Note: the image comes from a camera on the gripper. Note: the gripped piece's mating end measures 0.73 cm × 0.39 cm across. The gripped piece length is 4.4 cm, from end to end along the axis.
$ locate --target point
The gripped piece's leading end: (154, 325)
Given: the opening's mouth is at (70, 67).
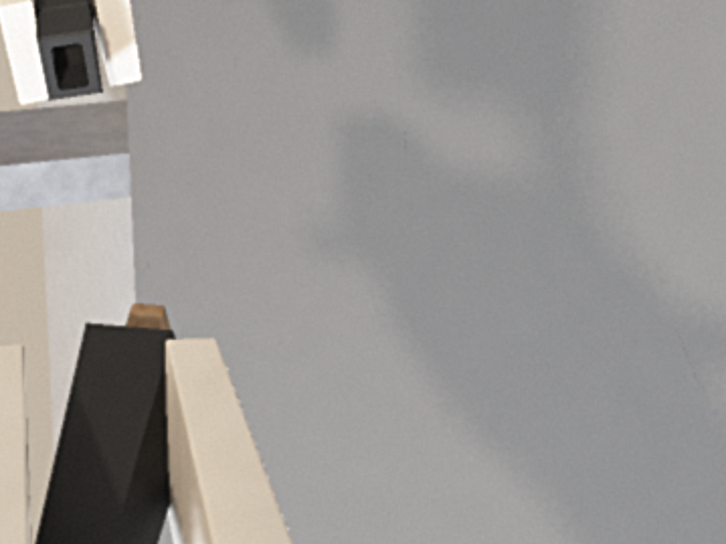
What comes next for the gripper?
Swing the gripped piece's back end 20° to the right and 2° toward the viewer, pivoting on its leading end. Turn it 5° clockwise, as seen from its back end. Move the gripped piece 7 mm to the left. Then slide it straight in.

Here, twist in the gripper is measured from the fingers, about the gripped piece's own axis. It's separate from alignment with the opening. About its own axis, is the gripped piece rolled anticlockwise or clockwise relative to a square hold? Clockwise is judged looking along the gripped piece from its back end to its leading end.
anticlockwise

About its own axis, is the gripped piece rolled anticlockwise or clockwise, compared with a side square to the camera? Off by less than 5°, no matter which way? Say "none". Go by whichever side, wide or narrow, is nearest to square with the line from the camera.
anticlockwise

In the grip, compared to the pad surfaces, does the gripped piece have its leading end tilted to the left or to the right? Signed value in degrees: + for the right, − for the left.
+19

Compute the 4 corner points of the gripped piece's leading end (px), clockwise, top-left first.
(131, 301), (164, 304), (177, 348), (144, 345)

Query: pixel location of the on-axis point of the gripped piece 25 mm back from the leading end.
(98, 531)

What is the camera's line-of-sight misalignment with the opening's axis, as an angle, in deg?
36°

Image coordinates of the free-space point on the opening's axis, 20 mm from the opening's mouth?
(78, 152)

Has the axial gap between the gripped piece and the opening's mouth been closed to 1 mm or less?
no

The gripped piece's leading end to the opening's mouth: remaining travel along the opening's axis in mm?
52 mm

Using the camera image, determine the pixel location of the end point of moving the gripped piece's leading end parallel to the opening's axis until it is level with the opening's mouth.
(113, 60)
